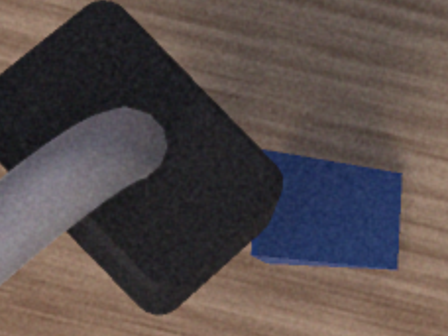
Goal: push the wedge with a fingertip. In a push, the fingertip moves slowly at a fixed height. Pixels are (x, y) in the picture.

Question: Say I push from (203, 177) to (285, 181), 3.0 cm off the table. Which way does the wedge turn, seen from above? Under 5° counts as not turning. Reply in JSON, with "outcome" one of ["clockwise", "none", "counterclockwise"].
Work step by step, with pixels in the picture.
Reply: In the picture, it goes mostly right.
The center of mass is at (312, 213). Projected to the push's height, it's at (308, 209).
The push's line passes above the center of mass.
Pushing right, above the center of mass, turns it clockwise.
Answer: {"outcome": "clockwise"}
